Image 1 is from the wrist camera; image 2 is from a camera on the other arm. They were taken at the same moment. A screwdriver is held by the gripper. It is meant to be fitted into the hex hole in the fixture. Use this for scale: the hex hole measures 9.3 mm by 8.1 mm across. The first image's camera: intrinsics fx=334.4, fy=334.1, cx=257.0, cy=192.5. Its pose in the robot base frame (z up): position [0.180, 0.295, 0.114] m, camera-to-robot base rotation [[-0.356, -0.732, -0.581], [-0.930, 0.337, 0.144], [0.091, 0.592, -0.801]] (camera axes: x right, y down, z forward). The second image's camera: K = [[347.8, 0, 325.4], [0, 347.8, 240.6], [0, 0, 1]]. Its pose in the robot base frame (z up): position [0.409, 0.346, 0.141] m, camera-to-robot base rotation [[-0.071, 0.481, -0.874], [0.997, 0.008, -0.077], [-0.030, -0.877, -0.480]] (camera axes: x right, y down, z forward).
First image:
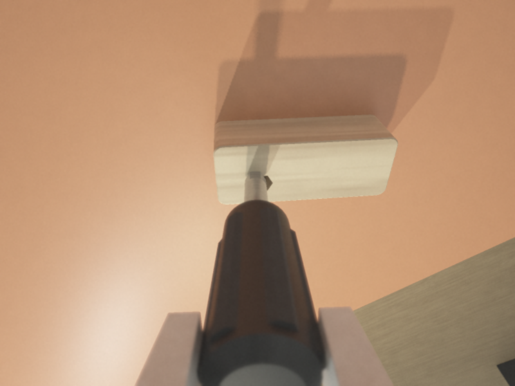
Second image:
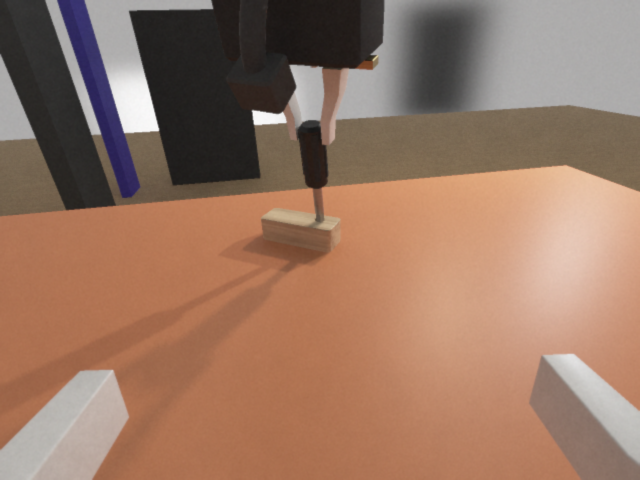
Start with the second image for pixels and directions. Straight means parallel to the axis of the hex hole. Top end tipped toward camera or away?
toward

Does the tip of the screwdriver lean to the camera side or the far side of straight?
It leans to the far side, by 14°.

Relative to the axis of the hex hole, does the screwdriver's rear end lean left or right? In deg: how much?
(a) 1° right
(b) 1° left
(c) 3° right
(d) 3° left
d

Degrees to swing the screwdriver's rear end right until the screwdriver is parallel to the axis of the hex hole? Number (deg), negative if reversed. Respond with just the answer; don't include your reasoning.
+3

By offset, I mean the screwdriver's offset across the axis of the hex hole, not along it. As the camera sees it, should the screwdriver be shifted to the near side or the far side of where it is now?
the far side

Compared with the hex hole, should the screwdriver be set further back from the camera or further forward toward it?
Further back
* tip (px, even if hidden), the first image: [255, 179]
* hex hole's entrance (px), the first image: [262, 183]
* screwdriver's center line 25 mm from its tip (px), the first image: [256, 203]
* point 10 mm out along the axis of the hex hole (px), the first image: [264, 197]
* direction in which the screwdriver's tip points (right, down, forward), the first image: [-0.02, -0.38, 0.92]
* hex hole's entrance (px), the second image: [318, 219]
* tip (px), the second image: [320, 220]
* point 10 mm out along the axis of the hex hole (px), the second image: [318, 210]
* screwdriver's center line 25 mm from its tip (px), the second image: [318, 199]
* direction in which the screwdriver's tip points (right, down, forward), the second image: [0.07, 0.73, 0.68]
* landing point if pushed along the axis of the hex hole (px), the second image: [320, 221]
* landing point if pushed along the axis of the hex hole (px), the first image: [255, 178]

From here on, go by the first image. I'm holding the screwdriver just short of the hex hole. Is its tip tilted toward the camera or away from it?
Away from the camera.

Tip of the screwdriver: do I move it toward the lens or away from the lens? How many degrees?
Toward the lens, 14°
